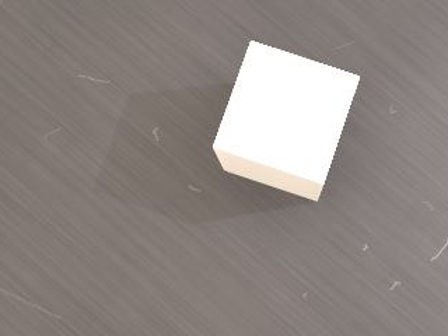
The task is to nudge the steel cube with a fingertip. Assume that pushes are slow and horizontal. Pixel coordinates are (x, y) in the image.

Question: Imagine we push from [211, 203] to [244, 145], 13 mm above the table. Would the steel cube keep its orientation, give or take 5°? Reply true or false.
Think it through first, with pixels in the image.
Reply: In the image, it goes mostly up.
The center of mass is at [286, 127]. Projected to the push's height, it's at [286, 132].
The push's line passes left of the center of mass.
Pushing up, left of the center of mass, turns it clockwise.
Answer: false
